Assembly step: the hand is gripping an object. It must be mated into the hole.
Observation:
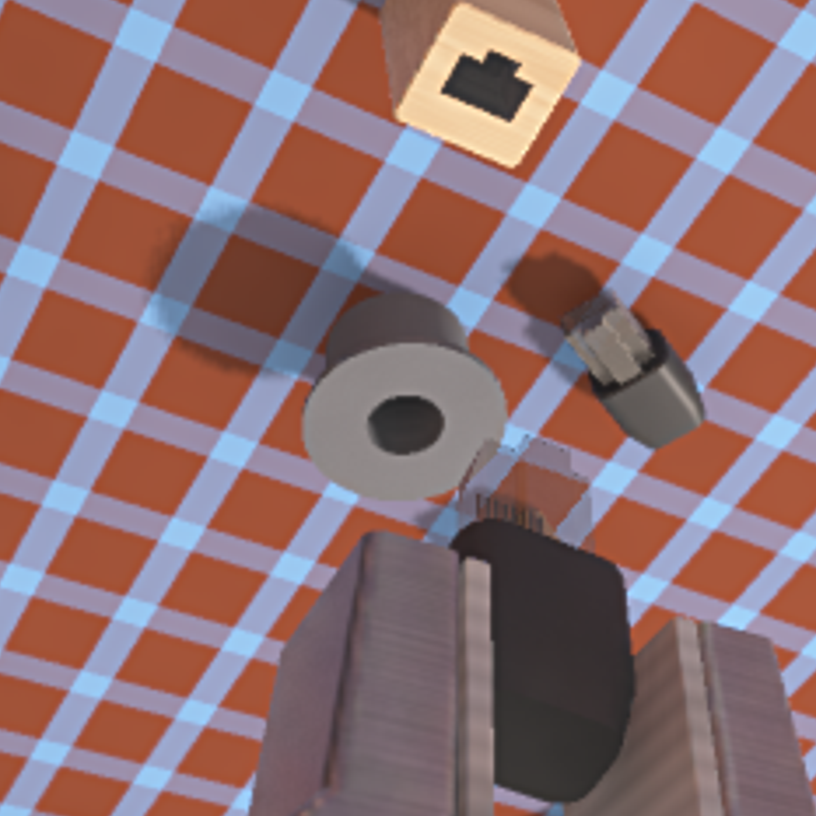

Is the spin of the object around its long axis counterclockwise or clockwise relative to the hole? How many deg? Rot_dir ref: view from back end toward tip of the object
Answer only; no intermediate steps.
3° counterclockwise
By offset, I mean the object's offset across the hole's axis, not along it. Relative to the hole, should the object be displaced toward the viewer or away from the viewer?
Toward the viewer
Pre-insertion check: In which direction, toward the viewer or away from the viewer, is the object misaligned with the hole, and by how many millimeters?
Away from the viewer, 4.2 mm
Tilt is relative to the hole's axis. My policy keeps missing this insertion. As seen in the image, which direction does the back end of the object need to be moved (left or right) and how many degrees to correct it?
Right, 7 degrees
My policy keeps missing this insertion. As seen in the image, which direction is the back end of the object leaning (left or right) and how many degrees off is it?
Left, 7 degrees
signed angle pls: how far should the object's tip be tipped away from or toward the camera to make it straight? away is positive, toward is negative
-5°
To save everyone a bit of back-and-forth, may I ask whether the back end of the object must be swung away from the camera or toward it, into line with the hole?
Away
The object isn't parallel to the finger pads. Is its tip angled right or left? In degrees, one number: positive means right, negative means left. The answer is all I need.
7
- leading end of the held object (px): [523, 480]
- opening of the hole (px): [486, 88]
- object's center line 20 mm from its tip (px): [526, 621]
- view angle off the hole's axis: 28°
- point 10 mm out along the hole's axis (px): [495, 121]
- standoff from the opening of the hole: 76.6 mm
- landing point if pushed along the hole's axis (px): [449, 123]
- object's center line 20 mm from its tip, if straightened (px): [555, 631]
